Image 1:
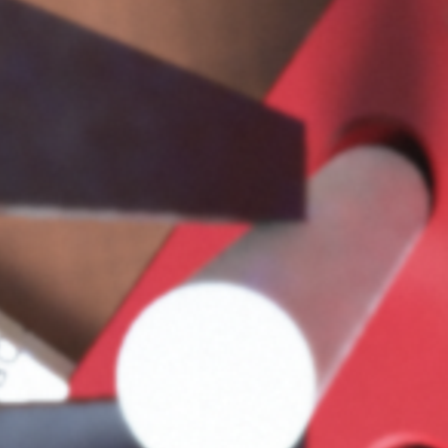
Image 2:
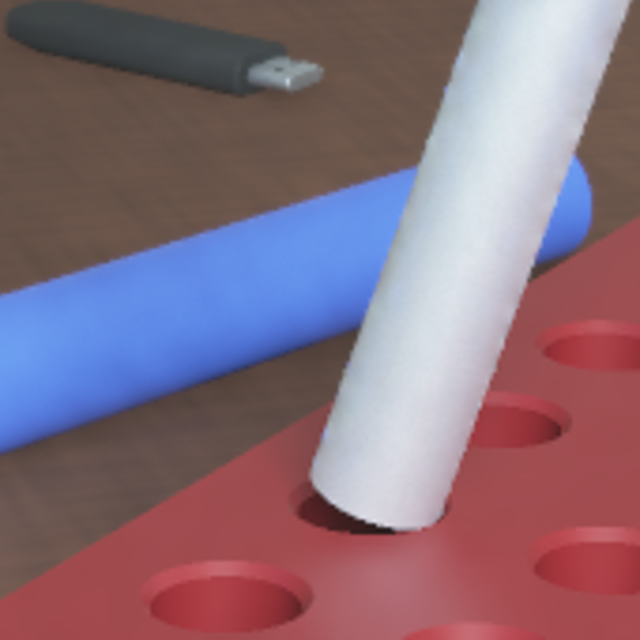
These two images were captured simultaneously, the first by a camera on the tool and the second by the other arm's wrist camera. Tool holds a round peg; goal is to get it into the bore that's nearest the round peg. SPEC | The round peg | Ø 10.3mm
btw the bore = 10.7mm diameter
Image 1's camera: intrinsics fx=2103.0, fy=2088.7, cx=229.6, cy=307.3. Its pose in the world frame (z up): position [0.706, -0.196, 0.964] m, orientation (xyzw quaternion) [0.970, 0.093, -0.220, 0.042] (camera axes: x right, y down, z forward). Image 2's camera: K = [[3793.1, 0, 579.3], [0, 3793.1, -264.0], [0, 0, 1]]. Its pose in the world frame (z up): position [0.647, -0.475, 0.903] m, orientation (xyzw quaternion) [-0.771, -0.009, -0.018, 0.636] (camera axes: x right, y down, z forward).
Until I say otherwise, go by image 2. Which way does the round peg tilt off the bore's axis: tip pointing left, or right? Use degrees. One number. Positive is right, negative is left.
-17
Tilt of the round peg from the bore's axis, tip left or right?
Left
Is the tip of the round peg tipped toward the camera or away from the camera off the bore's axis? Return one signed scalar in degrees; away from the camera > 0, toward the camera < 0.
5
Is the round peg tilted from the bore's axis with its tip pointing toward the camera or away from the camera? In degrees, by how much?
5° away
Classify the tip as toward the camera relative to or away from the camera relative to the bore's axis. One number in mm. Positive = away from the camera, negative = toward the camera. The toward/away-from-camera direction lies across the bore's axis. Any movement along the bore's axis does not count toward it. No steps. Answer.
-1.9
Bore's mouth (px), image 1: (374, 183)
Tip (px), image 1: (369, 205)
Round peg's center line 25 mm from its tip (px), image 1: (334, 246)
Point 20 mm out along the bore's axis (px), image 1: (281, 180)
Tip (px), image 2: (375, 490)
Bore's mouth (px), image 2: (369, 502)
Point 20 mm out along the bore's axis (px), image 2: (377, 248)
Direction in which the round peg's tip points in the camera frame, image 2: [-0.33, 0.91, 0.25]
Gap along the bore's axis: 1.7 mm
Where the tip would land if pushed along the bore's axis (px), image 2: (375, 512)
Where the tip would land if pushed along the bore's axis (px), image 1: (376, 205)
